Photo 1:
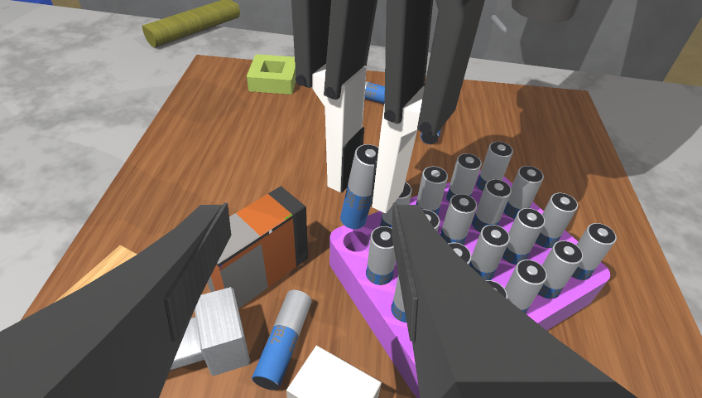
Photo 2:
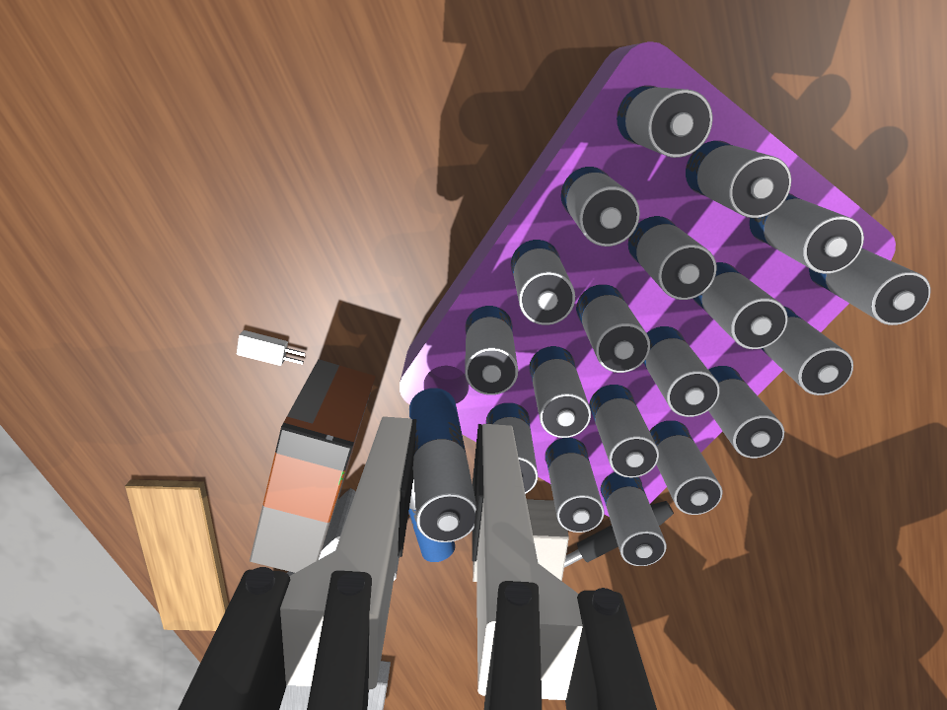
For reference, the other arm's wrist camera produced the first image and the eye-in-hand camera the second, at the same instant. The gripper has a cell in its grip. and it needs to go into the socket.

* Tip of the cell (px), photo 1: x=353, y=219
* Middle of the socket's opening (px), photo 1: x=356, y=241
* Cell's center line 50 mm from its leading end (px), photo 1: x=370, y=154
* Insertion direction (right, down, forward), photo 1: [-0.05, 0.69, 0.72]
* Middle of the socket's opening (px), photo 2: x=446, y=385
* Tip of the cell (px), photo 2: x=432, y=407
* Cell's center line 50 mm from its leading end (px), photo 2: x=447, y=519
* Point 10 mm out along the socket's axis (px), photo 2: x=444, y=401
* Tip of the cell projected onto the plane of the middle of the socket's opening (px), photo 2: x=435, y=383
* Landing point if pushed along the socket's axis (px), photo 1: x=351, y=237

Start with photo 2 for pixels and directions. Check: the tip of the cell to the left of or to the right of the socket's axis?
Left

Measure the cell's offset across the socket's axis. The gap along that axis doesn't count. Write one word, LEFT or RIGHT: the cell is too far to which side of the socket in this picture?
LEFT

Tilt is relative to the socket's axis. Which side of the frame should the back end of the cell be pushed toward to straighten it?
Left

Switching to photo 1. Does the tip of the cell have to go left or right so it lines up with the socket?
Right

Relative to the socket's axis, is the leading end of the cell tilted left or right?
Left

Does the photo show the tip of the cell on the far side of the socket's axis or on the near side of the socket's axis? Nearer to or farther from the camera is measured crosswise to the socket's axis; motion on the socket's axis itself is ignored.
Far side

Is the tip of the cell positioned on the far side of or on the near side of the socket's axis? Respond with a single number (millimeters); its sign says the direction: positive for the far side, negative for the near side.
2.3
